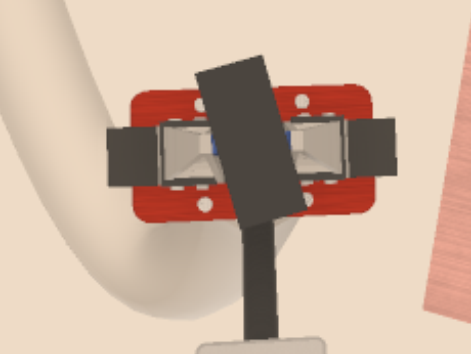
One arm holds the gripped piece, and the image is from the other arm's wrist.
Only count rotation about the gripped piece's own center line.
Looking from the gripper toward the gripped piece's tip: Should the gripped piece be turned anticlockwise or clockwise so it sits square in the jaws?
anticlockwise
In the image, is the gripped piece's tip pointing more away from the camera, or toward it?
toward
